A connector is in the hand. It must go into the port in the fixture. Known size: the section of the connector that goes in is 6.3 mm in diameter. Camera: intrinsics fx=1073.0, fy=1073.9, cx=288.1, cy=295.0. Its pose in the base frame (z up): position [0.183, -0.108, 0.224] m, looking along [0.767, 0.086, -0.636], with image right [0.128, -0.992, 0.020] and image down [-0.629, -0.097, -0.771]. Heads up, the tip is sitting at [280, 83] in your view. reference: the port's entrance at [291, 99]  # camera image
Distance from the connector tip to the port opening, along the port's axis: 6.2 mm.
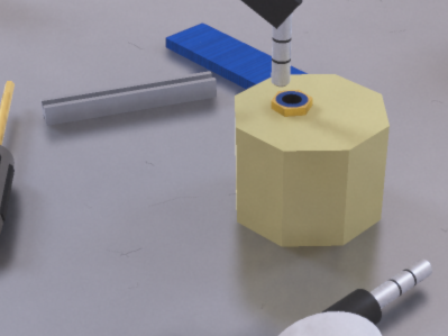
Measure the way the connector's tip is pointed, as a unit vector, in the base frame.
[0.00, 0.01, -1.00]
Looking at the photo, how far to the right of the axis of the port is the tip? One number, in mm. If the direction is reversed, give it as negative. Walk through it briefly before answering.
Tip at [280, 83], port at [291, 99]
Gap along the axis ≈ 6.2 mm
Pushed straight in, it lands at [280, 100]
Its miss has a component of 11.6 px left
Scale that way ≈ 2.91 px/mm
Offset = 11.6 / 2.91 = 4.0 mm
=> -4.0
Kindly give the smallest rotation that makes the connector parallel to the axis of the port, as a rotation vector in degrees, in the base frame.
[-1, 0, 0]
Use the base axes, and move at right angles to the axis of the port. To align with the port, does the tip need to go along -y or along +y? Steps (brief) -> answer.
Move right ≈ 4.0 mm, along [0.12, -0.99, 0.00]
Move to the far side ≈ 0.7 mm, along [0.99, 0.12, 0.00]
y: 4.0 × -0.99 + 0.7 × 0.12 = -3.9 mm
=> -y
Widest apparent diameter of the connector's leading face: 13 px
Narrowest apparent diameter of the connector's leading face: 6 px
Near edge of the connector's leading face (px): [280, 87]
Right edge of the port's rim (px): [302, 99]
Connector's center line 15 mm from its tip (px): [281, 43]
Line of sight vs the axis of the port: 61°
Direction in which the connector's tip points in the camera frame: [-0.03, 0.77, 0.64]
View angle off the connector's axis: 61°
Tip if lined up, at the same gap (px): [292, 83]
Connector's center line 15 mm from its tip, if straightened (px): [281, 43]
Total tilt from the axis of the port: 1°
